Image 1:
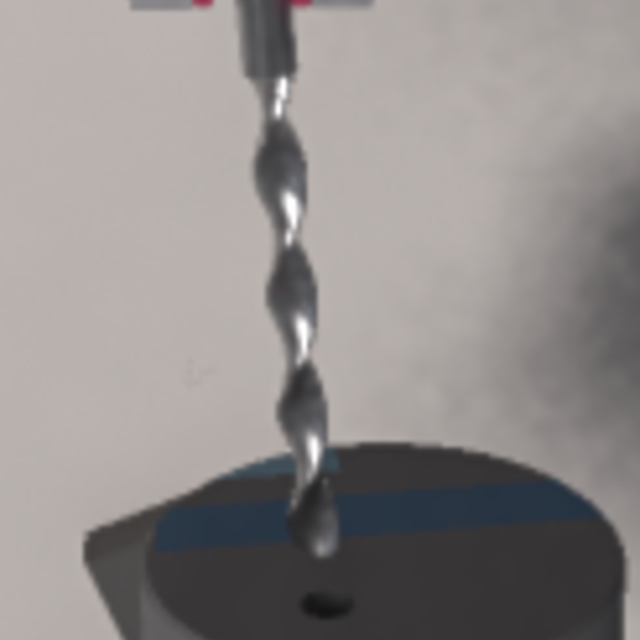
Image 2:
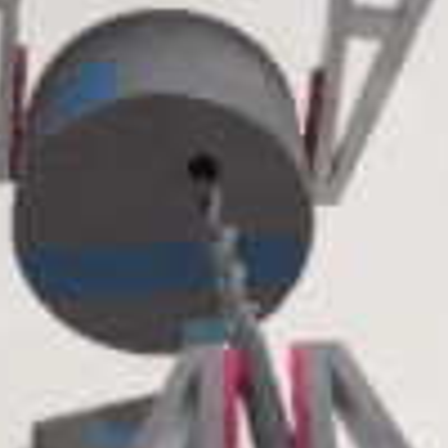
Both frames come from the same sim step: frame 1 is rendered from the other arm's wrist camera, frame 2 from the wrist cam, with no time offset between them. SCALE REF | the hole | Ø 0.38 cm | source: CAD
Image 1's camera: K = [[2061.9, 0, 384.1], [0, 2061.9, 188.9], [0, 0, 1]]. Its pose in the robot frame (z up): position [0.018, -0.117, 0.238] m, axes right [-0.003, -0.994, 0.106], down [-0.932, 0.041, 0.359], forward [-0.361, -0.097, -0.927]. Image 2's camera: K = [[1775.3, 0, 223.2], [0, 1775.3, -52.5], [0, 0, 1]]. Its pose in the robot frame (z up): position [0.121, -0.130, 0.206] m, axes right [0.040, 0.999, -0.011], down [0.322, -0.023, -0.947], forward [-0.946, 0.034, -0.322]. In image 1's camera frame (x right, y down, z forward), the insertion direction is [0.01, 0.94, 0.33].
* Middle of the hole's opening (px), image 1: (327, 604)
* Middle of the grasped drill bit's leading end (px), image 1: (314, 545)
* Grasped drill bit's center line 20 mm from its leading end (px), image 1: (289, 279)
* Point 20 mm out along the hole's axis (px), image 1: (322, 330)
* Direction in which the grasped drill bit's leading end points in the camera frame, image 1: [0.06, 0.91, 0.41]
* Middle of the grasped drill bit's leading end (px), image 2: (210, 191)
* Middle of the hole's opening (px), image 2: (202, 169)
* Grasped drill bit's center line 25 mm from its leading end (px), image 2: (236, 296)
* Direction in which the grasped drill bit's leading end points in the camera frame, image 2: [-0.11, -0.27, 0.96]
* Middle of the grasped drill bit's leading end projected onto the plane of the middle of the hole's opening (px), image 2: (209, 173)
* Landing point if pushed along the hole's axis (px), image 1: (315, 601)

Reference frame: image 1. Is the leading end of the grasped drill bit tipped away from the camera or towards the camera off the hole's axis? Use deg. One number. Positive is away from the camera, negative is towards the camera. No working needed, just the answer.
+5

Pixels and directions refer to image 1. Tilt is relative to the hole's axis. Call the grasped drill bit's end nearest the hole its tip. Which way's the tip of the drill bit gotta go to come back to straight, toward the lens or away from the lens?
Toward

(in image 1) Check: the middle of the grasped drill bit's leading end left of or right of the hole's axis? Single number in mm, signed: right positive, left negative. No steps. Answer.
-0.8

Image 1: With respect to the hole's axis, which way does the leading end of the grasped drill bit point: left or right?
Right

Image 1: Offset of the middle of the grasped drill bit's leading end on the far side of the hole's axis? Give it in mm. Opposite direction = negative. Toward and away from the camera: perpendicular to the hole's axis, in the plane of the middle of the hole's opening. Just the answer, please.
+0.4
